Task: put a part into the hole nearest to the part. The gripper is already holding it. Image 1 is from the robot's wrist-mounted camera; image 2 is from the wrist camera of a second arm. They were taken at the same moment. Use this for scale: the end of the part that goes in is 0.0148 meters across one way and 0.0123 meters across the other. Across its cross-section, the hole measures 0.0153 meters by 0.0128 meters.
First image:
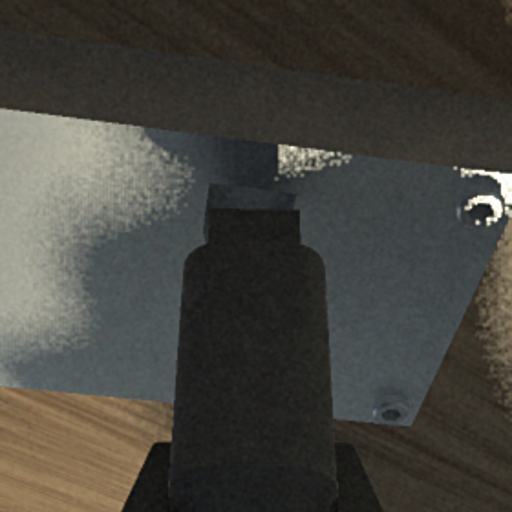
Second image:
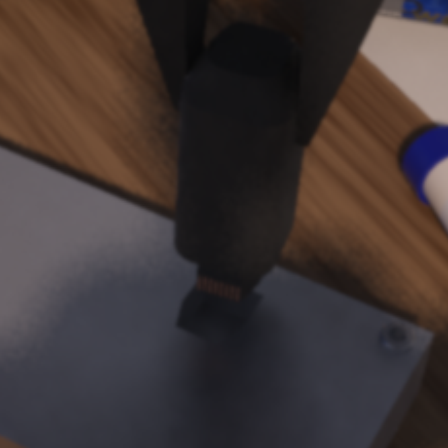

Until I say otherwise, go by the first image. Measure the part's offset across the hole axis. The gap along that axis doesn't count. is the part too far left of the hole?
no
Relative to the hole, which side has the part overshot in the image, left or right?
Right
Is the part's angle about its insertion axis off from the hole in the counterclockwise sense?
Yes.
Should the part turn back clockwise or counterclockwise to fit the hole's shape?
clockwise
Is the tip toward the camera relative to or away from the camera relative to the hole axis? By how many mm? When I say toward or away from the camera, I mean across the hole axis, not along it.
toward, 3.6 mm
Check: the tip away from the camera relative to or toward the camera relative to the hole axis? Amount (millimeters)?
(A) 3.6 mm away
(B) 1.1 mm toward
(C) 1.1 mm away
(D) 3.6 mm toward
D
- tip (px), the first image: [254, 248]
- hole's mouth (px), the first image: [245, 228]
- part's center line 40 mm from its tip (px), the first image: [252, 479]
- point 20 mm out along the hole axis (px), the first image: [244, 327]
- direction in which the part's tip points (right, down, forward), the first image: [0.01, -0.81, 0.59]
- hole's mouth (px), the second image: [215, 308]
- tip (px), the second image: [231, 269]
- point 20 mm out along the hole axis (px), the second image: [221, 235]
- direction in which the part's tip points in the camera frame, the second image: [-0.09, 0.66, 0.75]
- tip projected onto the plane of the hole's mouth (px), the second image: [228, 297]
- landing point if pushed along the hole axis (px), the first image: [254, 210]
